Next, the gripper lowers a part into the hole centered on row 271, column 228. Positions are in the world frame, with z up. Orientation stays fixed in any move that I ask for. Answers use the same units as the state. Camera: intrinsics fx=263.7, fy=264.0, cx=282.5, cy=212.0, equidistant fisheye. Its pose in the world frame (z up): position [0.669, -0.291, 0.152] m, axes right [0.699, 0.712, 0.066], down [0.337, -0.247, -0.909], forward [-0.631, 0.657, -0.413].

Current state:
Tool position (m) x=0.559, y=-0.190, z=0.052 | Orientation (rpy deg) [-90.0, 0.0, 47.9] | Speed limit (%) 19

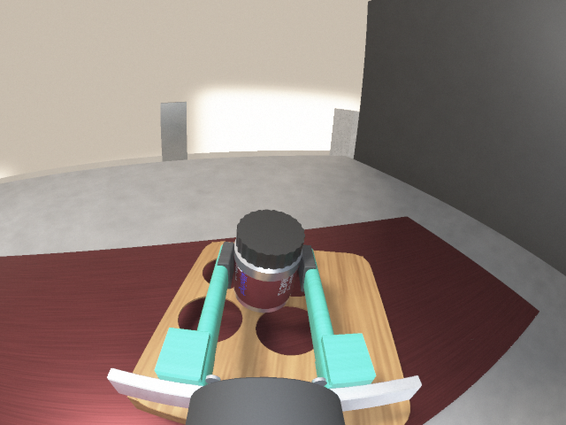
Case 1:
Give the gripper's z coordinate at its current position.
0.052

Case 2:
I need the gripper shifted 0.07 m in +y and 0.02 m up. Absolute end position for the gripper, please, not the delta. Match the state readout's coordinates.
x=0.559, y=-0.120, z=0.072
